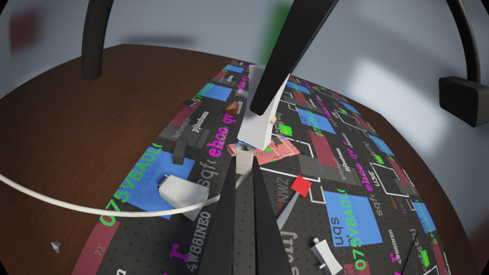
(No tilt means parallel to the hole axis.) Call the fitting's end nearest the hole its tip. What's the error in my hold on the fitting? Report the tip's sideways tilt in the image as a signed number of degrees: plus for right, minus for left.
-7°
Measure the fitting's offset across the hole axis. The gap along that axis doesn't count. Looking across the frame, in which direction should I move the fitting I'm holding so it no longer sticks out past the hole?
To the left.
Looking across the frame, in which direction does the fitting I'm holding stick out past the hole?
To the right.
